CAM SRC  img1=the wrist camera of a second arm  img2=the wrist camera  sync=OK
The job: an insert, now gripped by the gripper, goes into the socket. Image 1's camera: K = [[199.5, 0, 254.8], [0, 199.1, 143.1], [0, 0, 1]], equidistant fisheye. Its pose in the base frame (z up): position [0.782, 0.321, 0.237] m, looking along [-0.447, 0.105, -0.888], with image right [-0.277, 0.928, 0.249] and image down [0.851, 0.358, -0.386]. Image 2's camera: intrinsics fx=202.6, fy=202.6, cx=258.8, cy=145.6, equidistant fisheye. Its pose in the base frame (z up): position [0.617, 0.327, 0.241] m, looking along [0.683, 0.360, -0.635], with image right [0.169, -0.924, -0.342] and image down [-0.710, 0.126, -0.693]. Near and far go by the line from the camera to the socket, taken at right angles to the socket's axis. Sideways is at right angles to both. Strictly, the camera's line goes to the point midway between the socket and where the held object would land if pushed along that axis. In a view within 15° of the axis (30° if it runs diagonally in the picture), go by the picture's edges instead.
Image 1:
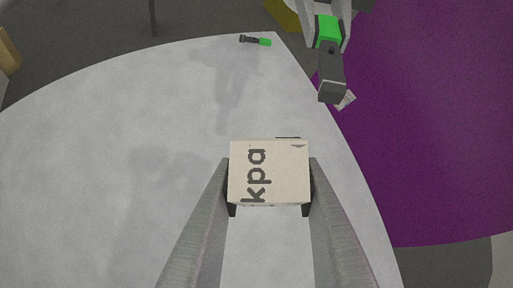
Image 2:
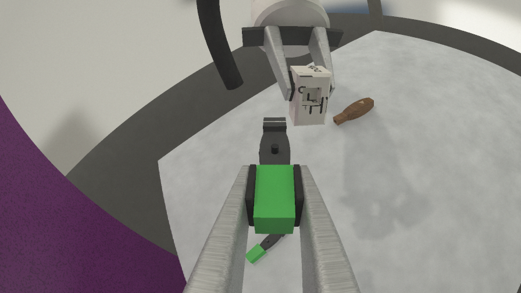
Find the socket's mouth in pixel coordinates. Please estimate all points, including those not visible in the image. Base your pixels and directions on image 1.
(272, 150)
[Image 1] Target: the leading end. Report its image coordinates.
(331, 98)
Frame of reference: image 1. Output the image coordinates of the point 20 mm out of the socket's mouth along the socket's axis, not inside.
(271, 109)
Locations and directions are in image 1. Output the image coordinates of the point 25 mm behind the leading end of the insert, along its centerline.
(330, 62)
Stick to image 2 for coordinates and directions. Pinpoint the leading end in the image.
(274, 126)
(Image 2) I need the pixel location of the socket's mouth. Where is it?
(311, 96)
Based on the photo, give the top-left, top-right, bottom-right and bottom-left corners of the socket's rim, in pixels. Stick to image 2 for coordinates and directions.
(303, 87), (321, 87), (319, 105), (301, 105)
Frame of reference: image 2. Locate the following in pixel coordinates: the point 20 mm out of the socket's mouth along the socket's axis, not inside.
(321, 109)
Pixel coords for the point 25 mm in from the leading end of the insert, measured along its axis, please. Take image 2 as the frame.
(274, 151)
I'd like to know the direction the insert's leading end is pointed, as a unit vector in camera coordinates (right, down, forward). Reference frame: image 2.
[0.06, -0.57, 0.82]
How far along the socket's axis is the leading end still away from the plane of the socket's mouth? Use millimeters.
29.8 mm
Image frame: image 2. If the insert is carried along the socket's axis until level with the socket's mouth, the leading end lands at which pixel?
(268, 104)
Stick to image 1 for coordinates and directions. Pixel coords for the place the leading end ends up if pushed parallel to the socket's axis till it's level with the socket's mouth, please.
(340, 152)
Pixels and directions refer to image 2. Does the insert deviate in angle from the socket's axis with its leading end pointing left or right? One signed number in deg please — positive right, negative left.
6
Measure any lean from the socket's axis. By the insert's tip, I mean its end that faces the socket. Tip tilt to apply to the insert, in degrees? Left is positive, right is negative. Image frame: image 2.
+6°
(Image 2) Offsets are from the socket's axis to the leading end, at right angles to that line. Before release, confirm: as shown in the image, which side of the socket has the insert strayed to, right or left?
Left
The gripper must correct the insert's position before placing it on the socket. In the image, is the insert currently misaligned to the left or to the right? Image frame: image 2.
To the left
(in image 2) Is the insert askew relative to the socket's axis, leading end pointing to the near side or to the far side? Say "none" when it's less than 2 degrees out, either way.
Far side
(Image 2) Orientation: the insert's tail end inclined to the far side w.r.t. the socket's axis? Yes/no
No
